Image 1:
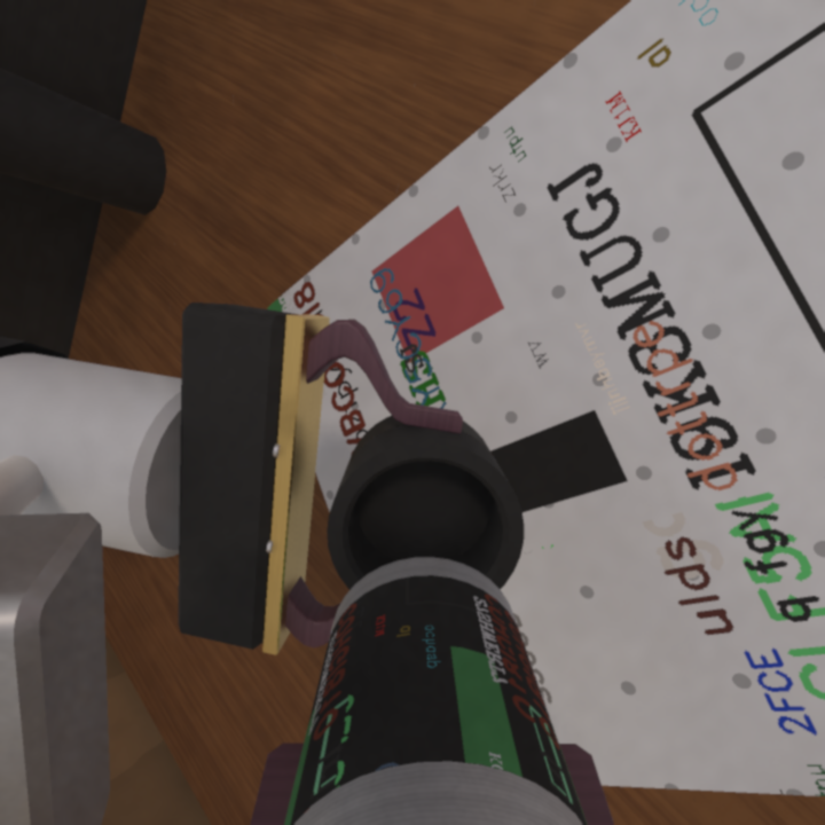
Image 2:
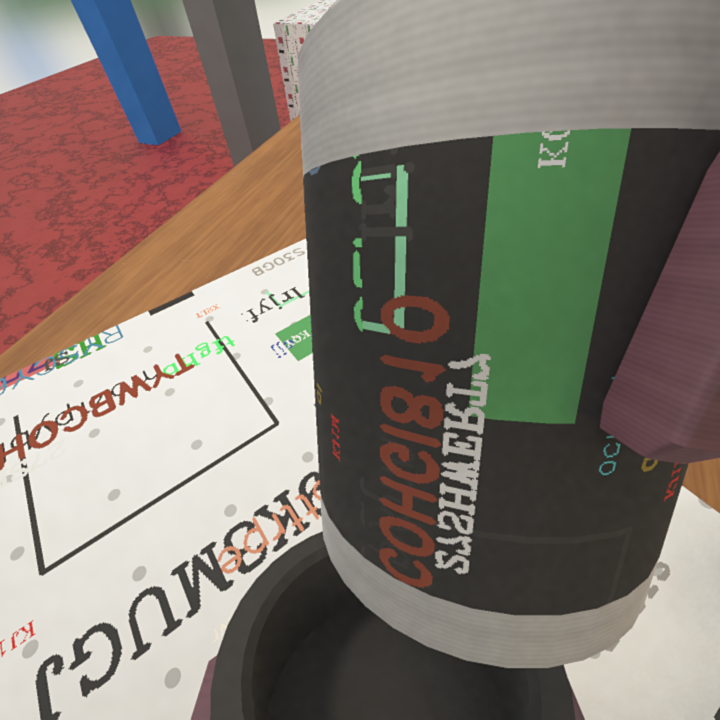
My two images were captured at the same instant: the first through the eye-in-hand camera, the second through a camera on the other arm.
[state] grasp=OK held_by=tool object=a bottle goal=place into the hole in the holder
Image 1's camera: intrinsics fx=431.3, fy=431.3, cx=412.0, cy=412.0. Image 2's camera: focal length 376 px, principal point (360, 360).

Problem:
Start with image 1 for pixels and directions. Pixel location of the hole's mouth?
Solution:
(425, 536)

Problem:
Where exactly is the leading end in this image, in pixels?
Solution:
(424, 634)

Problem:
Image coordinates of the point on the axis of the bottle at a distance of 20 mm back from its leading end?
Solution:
(427, 705)

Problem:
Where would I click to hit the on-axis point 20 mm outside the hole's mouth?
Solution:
(428, 576)

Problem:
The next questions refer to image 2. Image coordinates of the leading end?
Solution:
(466, 519)

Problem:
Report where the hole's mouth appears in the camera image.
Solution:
(387, 639)

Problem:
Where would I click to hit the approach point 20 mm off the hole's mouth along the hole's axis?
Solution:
(388, 552)

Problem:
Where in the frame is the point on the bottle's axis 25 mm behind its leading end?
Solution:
(481, 371)

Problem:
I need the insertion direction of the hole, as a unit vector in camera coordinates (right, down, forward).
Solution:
[0.01, 0.95, 0.32]

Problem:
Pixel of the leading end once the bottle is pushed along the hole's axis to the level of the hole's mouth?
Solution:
(455, 637)

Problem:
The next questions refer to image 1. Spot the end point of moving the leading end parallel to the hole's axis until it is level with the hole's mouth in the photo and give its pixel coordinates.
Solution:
(421, 572)

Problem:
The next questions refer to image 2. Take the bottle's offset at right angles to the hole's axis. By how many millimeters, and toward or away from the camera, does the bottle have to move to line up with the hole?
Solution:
2.9 mm toward the camera.

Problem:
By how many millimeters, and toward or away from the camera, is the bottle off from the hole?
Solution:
2.9 mm away from the camera.

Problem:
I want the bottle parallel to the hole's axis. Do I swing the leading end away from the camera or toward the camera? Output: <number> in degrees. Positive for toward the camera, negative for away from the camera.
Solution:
0.0

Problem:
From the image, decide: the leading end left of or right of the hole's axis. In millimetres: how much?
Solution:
12.0 mm right

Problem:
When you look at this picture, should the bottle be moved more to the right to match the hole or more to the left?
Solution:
left
